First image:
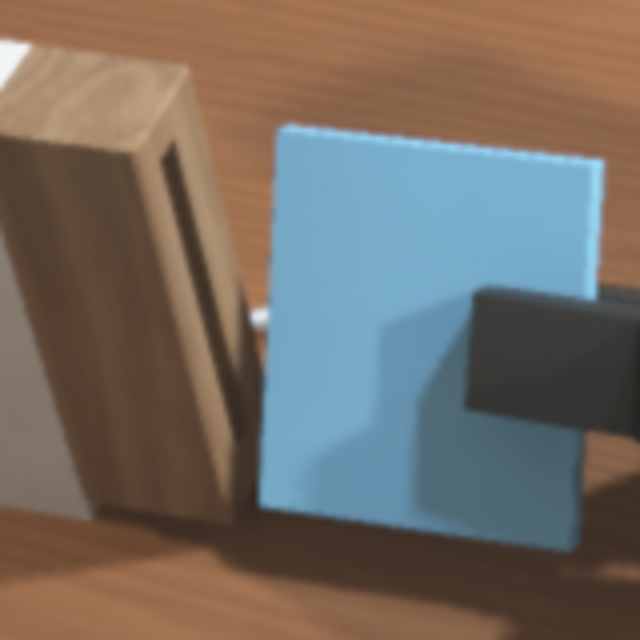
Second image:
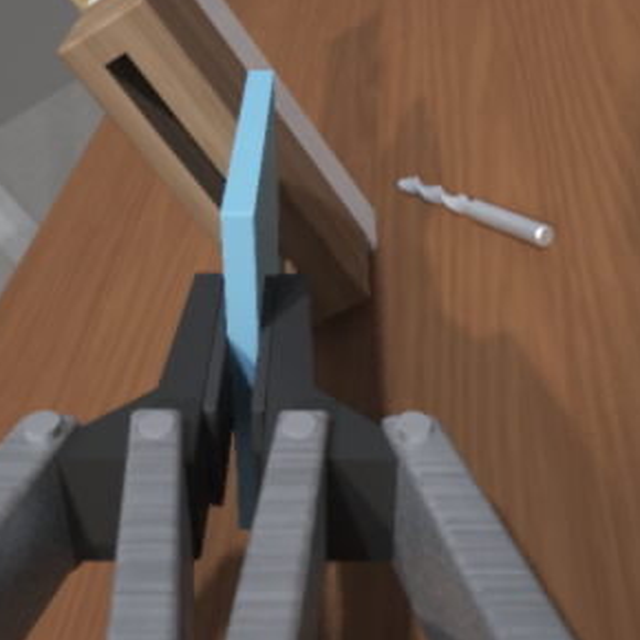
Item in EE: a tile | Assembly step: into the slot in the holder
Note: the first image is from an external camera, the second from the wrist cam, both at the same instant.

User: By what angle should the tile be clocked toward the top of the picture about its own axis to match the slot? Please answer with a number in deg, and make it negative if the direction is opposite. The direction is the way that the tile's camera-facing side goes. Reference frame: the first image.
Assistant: -33

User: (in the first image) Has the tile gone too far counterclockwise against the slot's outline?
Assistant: No

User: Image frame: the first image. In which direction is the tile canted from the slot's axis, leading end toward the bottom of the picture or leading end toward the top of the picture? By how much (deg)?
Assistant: Down, 1°

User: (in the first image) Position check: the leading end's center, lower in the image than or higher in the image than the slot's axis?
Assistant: Lower

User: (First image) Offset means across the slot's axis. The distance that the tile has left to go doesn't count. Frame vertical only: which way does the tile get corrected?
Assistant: Toward the top

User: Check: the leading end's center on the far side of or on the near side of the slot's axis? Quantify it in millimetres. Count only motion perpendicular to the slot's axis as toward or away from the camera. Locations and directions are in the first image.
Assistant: Far side, 12.6 mm

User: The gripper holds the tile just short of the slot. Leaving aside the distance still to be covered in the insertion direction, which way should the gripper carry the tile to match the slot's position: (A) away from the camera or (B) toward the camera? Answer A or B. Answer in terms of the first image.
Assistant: B
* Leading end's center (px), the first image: (273, 316)
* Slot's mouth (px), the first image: (205, 299)
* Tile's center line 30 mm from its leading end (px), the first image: (442, 338)
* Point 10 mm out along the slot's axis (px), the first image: (262, 307)
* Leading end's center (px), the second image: (266, 213)
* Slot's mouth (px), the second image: (210, 179)
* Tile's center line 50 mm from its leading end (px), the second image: (247, 367)
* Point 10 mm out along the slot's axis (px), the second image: (204, 203)
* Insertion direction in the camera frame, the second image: [0.00, -0.49, 0.87]
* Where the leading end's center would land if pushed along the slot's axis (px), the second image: (267, 197)
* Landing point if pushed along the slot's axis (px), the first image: (236, 310)

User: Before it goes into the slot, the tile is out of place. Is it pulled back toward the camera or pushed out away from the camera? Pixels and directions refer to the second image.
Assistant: Pushed out

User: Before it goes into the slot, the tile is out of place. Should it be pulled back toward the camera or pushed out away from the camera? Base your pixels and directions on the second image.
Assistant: Pulled back
